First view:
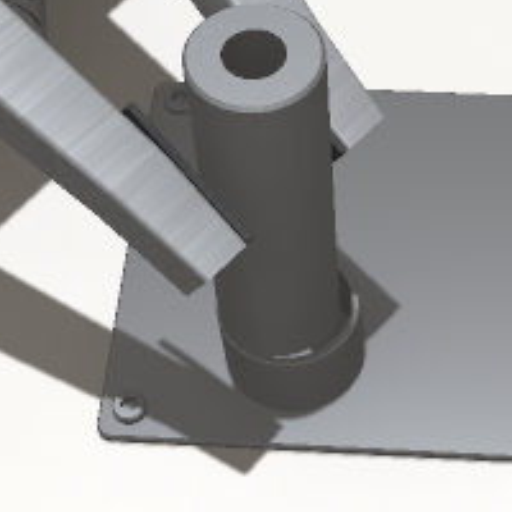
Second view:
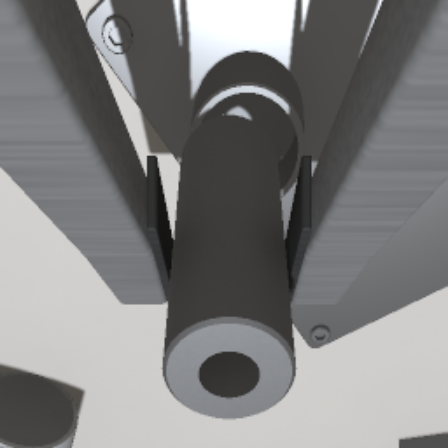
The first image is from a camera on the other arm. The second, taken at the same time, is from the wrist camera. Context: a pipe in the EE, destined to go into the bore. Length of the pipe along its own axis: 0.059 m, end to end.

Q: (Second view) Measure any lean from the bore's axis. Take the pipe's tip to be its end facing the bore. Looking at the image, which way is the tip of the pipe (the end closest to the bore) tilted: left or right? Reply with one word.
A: left

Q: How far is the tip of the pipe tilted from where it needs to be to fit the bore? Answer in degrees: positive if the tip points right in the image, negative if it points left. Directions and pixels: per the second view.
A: -2°

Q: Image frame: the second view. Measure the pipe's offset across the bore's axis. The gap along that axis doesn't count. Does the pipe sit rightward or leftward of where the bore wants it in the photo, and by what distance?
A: Leftward, 3.3 mm

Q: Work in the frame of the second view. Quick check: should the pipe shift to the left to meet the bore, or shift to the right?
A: It should shift to the right.

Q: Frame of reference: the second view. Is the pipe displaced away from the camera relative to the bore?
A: Yes

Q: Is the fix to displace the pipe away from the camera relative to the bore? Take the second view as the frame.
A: No
